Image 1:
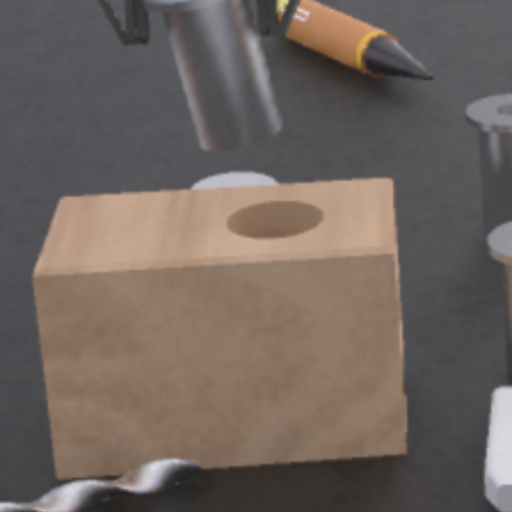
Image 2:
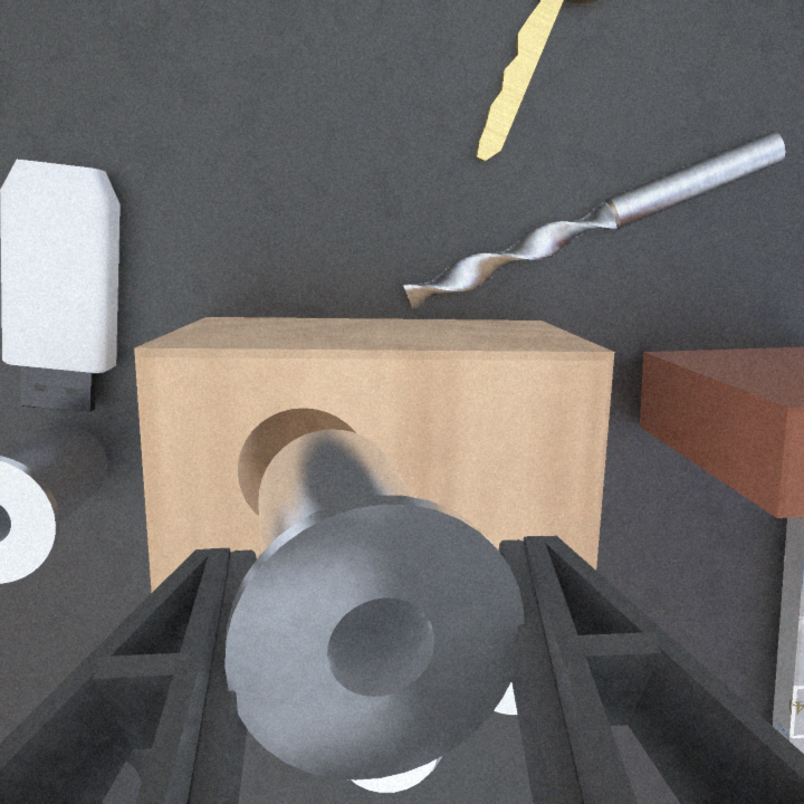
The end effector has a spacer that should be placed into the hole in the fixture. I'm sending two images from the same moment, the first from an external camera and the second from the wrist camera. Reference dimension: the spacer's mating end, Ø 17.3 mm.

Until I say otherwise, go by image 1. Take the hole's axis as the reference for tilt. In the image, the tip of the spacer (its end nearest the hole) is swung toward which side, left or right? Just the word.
right

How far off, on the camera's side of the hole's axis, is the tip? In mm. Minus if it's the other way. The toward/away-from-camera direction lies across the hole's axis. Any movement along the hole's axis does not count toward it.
3.4

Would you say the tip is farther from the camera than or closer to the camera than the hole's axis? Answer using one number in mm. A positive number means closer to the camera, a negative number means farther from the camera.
3.4
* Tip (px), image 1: [241, 133]
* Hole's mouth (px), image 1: [275, 219]
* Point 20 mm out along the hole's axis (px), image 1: [268, 130]
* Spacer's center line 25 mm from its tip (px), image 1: [210, 20]
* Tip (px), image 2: [330, 497]
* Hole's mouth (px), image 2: [304, 472]
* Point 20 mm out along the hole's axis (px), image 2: [289, 523]
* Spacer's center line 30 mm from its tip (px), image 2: [374, 625]
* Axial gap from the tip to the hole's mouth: 21.1 mm
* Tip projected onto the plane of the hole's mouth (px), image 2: [338, 448]
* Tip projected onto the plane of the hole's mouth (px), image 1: [249, 228]

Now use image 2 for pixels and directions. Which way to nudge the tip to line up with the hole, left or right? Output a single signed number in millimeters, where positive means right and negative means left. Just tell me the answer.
-4.2
